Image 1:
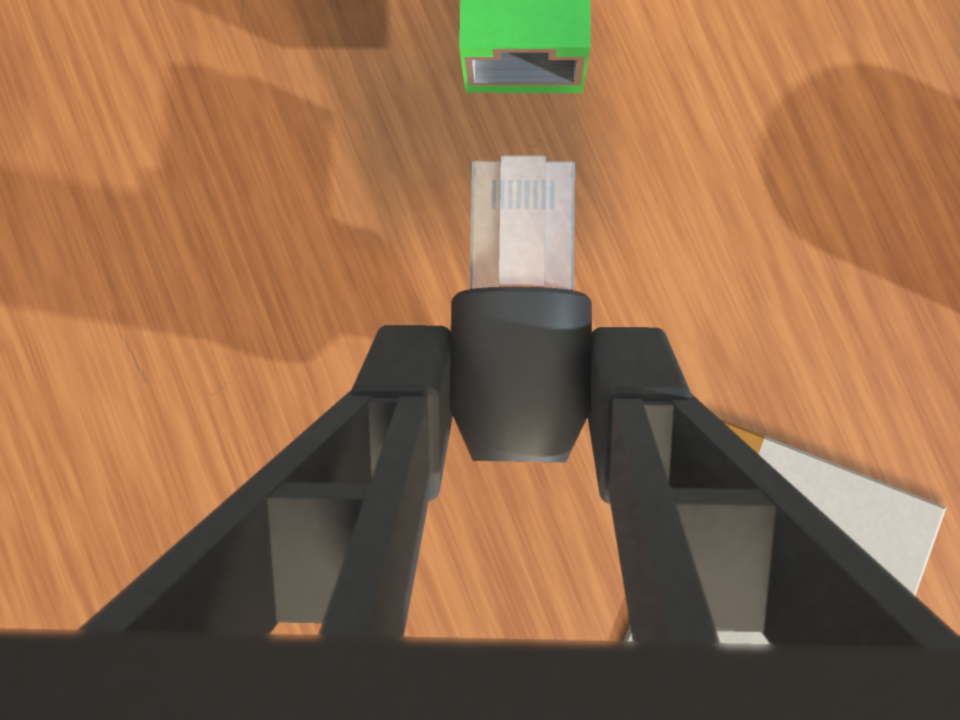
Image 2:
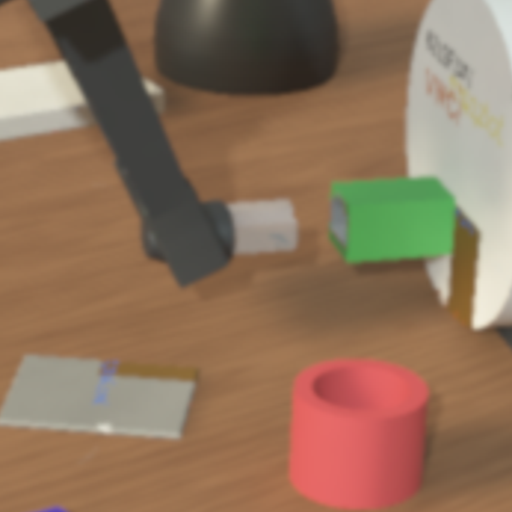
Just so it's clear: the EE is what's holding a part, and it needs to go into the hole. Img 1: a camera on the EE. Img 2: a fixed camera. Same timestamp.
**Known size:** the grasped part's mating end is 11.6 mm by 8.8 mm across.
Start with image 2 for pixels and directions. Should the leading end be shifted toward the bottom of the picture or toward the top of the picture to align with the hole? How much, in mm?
Up, 0.1 mm
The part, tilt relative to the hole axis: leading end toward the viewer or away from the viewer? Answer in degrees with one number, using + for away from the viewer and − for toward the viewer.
0
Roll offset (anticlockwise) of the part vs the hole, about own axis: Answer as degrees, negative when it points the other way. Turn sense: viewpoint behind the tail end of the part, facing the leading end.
0
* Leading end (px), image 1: (523, 168)
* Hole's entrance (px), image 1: (524, 71)
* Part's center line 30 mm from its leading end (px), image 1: (519, 426)
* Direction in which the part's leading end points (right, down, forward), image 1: [0.02, -0.99, 0.10]
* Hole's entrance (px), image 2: (338, 222)
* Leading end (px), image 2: (290, 226)
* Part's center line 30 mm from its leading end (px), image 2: (162, 235)
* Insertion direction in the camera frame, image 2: [0.96, -0.09, 0.26]
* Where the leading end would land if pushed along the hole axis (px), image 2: (338, 222)
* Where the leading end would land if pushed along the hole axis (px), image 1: (524, 71)
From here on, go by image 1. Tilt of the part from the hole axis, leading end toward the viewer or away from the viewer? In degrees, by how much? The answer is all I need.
0 degrees
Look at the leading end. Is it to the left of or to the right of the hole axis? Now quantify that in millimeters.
0.0 mm
